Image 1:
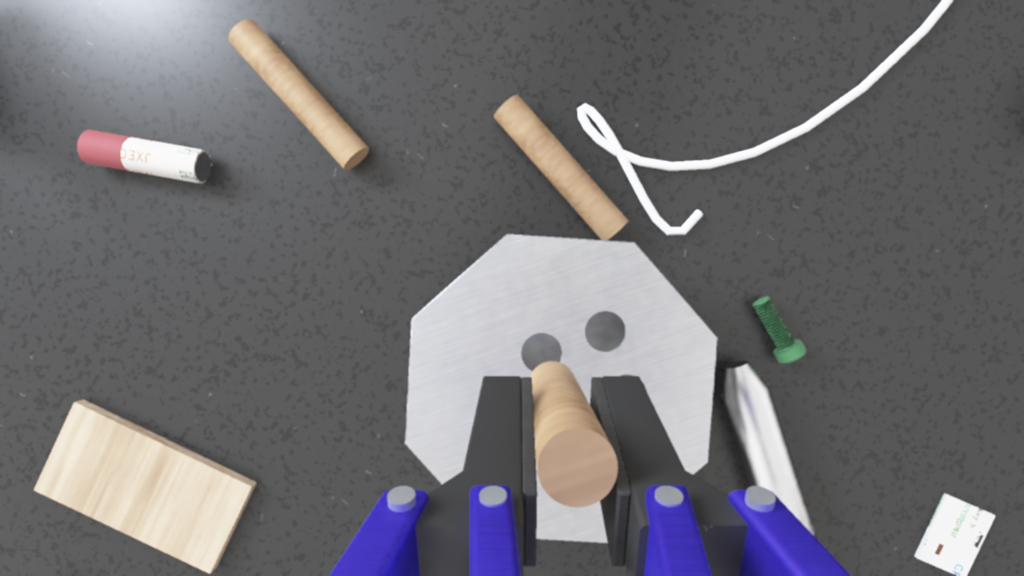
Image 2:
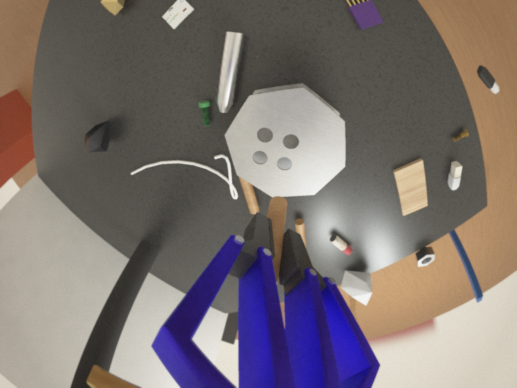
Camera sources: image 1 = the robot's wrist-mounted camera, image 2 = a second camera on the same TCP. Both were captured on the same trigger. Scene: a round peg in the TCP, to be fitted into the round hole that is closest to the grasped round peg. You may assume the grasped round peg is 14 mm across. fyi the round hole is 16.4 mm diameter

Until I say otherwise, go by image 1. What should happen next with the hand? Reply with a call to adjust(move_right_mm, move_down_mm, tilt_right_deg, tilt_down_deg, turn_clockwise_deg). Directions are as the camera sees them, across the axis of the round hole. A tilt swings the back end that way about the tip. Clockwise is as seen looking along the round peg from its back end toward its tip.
adjust(-0.5, 0.1, 0, 0, 0)
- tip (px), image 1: (552, 384)
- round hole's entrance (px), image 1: (541, 353)
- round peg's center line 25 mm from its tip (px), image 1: (558, 404)
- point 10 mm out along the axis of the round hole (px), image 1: (542, 357)
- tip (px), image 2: (278, 202)
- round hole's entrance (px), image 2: (284, 163)
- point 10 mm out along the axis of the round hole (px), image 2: (283, 168)
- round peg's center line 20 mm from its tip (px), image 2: (275, 220)
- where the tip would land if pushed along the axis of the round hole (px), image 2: (283, 163)
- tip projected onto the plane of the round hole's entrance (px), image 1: (542, 353)
